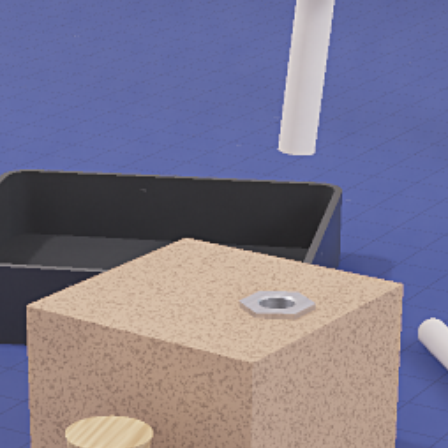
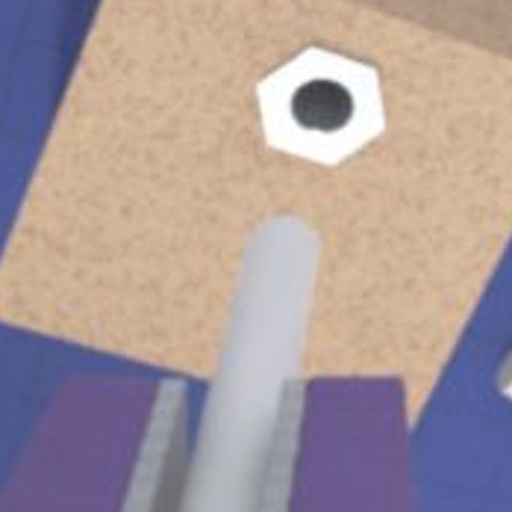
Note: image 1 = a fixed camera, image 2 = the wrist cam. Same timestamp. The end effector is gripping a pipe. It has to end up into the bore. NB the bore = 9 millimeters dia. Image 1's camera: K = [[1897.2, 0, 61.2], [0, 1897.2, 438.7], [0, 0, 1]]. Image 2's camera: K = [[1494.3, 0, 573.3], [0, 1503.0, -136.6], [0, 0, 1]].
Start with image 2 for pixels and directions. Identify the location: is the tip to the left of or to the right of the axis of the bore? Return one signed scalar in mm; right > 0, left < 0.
-3.0
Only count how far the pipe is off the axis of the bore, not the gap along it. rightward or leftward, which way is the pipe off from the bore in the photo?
leftward
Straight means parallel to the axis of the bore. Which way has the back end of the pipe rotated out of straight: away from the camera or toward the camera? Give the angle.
Toward the camera, 5°
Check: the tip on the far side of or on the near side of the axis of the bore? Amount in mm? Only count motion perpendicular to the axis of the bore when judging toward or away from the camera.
near side, 3.0 mm
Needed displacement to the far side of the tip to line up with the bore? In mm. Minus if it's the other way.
3.0
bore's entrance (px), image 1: x=277, y=302
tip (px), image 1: x=296, y=150
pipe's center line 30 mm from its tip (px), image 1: x=312, y=25
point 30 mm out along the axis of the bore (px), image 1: x=279, y=184
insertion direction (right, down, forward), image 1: [0.02, 0.92, 0.40]
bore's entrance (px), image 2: x=321, y=107
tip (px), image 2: x=282, y=248
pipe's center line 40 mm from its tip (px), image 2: x=236, y=474
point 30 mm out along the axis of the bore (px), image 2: x=309, y=232
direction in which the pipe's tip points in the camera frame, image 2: [-0.08, -0.28, 0.96]
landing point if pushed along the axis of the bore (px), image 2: x=302, y=86
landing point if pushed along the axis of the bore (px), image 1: x=292, y=299
